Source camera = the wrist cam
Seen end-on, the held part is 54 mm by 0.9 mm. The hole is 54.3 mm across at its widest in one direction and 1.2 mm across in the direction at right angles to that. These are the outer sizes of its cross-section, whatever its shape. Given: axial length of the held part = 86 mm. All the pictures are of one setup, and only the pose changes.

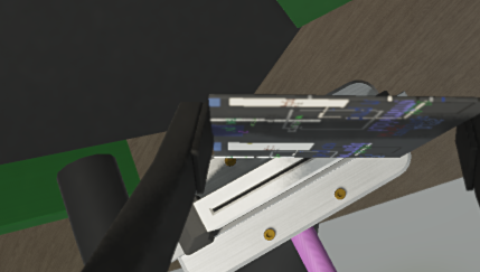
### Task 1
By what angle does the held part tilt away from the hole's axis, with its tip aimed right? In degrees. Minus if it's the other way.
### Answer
-5
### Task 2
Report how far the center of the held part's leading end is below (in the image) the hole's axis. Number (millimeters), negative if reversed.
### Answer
-2
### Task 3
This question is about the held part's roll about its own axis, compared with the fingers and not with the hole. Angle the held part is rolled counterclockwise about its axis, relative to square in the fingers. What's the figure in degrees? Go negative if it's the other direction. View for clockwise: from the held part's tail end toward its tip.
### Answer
0
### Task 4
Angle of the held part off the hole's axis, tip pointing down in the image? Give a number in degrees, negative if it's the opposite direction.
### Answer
3
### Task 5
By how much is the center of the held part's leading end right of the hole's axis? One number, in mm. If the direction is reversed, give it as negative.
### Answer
4
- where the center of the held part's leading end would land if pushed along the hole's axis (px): (308, 157)
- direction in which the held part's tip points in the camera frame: [-0.17, 0.27, 0.95]

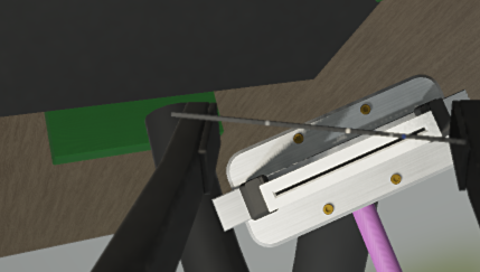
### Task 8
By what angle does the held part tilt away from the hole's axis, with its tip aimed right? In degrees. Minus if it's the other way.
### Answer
3
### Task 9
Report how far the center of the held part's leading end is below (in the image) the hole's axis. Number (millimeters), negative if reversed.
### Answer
-9
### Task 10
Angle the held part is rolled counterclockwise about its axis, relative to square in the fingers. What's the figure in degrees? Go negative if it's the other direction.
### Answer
-6
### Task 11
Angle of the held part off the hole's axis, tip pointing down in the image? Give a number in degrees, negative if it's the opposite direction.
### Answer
-2
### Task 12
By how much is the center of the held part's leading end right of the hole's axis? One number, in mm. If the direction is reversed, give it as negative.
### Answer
0
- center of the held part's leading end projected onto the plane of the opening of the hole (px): (351, 132)
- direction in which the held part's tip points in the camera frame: [0.06, 0.12, 0.99]

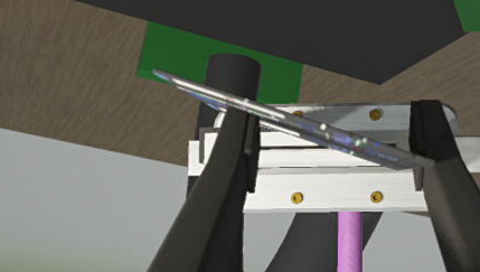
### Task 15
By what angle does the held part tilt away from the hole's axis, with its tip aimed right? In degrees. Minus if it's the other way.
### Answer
-7
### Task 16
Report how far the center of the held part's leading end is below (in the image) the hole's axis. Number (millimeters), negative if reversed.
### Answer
-2
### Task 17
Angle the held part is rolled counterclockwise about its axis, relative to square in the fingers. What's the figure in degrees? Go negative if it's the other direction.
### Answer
-19
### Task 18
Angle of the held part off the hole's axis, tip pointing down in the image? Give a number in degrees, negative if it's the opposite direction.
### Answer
-1
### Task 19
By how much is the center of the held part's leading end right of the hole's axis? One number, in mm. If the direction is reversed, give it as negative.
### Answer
2
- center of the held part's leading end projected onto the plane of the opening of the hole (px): (312, 141)
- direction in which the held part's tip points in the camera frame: [-0.03, 0.18, 0.98]

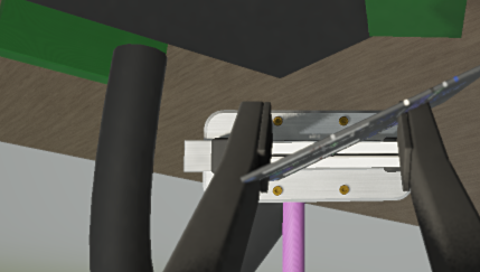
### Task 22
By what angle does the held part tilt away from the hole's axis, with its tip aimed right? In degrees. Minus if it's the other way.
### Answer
5
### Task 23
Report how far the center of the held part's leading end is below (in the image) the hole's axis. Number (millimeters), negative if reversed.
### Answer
-3
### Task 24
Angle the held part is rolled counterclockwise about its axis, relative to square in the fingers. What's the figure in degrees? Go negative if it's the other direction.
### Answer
25
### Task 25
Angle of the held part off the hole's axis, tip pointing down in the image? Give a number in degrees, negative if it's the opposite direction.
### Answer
0
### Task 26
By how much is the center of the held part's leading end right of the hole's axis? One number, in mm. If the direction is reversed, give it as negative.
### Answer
3
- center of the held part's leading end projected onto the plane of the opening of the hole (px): (340, 147)
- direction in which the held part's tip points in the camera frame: [-0.03, 0.18, 0.98]
